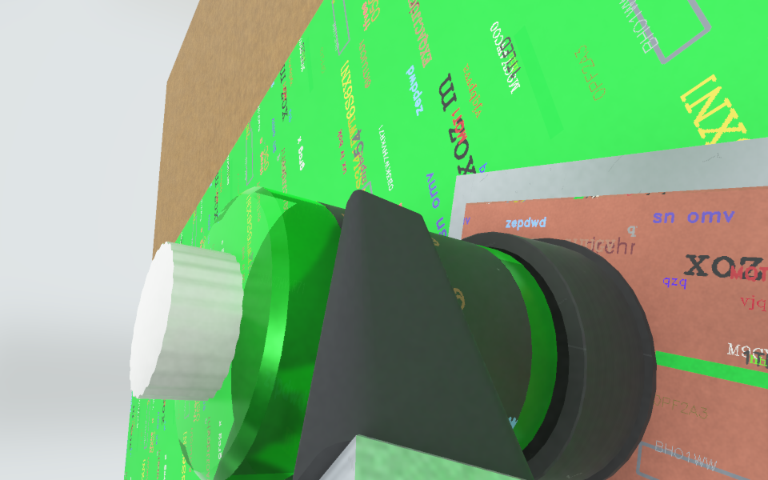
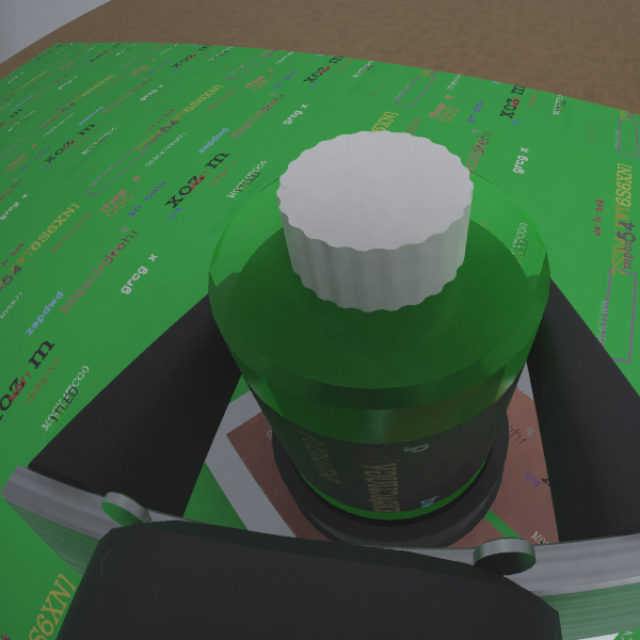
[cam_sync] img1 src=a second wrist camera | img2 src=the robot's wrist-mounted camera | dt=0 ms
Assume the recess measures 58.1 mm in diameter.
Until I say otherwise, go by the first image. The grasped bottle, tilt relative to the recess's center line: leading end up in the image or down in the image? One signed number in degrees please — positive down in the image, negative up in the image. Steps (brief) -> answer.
Leading end at (472, 354)
50 mm back along its center line: (302, 334)
If it were straight, that would be at (300, 343)
The difference has a component of 8.5 px up in the image
At about 4.8 px/mm, that's 8.5 / 4.8 = 1.8 mm
Its rear end leans asin(1.8 / 50) = 2° that way, so its leading end points down in the image
Answer: +2

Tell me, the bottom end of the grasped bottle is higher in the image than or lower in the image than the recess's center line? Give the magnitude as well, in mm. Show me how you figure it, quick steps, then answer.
Leading end at (472, 354), recess at (475, 355)
Gap along the axis ≈ 1.1 mm
Pushed straight in, it lands at (475, 354)
Its miss has a component of 0.8 px up in the image
Scale that way ≈ 3.86 px/mm
Offset = 0.8 / 3.86 = 0.2 mm
Answer: 0.2 mm higher
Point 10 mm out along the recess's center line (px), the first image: (447, 353)
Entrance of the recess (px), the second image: (388, 424)
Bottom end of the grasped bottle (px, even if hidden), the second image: (388, 422)
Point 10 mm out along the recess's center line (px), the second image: (386, 409)
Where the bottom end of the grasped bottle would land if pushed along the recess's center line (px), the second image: (389, 423)
